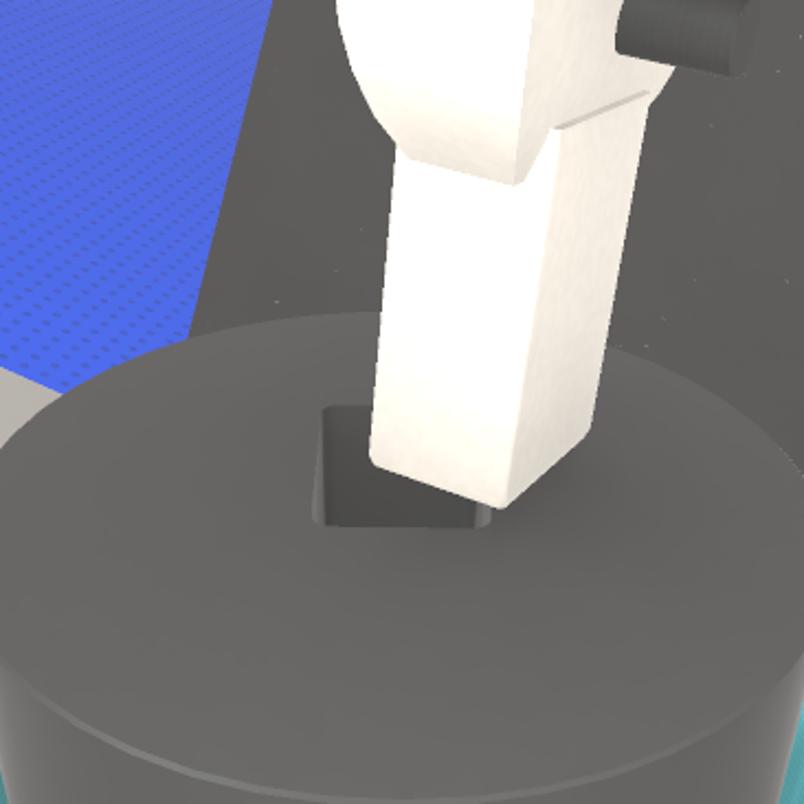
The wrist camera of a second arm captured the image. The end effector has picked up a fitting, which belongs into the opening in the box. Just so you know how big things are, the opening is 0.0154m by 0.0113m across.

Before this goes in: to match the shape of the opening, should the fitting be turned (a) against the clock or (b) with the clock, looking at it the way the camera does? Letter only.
a
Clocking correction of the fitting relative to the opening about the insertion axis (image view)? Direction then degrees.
CCW 30 deg
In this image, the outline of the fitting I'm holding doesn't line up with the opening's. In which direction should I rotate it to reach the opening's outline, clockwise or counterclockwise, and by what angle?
Counterclockwise, 30°.
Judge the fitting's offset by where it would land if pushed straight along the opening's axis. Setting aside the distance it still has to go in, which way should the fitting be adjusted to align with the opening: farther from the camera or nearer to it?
Farther
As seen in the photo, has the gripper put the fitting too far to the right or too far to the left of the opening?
It has put it too far to the right.
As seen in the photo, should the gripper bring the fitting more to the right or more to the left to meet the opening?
It should bring it more to the left.
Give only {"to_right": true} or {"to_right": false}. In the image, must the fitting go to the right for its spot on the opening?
{"to_right": false}
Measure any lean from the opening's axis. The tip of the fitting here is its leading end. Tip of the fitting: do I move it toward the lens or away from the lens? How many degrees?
Away from the lens, 5°
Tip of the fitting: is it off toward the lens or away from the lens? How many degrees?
Toward the lens, 5°
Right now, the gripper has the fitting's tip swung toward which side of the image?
Left
